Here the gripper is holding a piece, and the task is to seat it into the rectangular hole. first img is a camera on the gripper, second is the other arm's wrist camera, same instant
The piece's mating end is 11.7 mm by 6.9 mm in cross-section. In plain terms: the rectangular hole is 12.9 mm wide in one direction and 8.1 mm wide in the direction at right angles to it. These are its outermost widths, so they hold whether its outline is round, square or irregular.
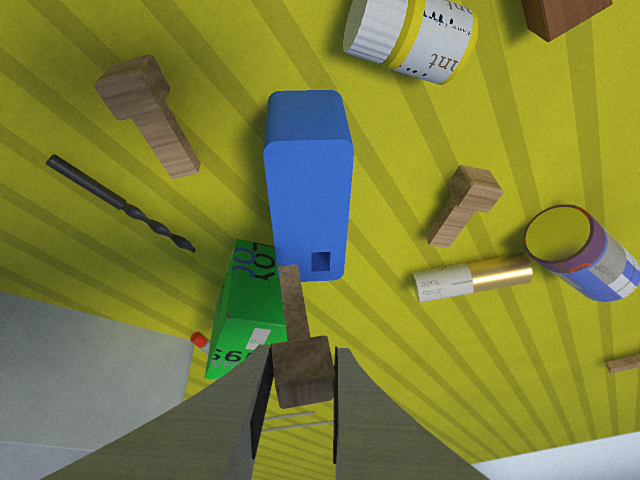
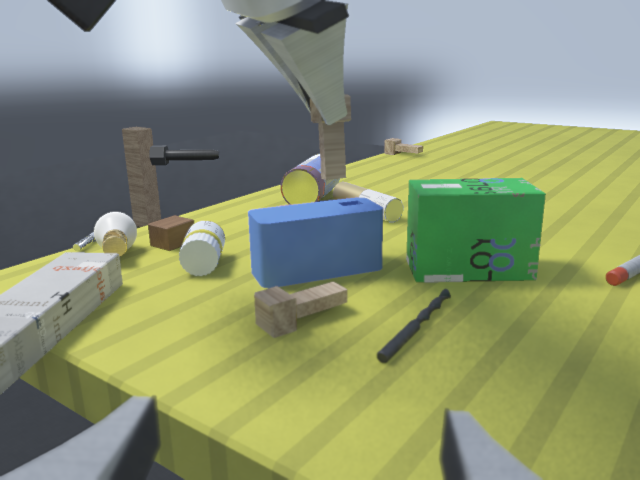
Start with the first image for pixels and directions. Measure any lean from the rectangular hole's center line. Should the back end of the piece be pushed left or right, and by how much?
Left, 6°
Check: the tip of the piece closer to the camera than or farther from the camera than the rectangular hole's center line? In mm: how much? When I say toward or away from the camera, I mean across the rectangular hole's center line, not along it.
Closer, 16 mm
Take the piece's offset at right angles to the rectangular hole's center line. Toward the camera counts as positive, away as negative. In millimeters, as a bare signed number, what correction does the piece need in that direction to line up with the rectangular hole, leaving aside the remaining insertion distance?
-16
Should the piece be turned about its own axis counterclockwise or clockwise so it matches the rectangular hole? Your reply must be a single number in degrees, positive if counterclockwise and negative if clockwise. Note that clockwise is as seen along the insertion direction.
0
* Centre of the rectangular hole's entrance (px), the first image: [320, 262]
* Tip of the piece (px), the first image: [288, 275]
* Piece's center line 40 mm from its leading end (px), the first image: [304, 383]
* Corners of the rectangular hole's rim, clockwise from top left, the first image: [311, 252], [330, 251], [329, 271], [311, 271]
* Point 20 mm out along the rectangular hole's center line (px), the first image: [324, 300]
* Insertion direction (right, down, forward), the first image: [-0.06, -0.72, 0.69]
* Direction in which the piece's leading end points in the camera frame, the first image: [-0.17, -0.71, 0.68]
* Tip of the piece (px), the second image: [333, 178]
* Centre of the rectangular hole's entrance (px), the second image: [350, 203]
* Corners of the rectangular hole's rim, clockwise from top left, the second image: [337, 202], [358, 200], [363, 203], [343, 206]
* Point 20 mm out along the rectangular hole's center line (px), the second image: [350, 169]
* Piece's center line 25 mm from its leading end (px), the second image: [331, 131]
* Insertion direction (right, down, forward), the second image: [0.01, 0.95, 0.31]
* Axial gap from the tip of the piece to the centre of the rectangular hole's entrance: 19 mm
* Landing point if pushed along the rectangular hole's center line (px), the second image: [334, 212]
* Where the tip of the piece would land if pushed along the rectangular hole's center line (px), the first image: [288, 238]
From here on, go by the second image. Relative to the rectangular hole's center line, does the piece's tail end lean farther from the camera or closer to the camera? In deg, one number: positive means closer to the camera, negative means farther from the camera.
-6
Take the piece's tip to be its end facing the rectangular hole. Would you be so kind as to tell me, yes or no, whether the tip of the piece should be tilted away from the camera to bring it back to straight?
Yes
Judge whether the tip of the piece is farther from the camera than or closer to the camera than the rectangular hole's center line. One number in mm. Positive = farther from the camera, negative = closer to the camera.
-18
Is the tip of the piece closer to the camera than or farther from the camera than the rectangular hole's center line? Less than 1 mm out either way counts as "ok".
Closer
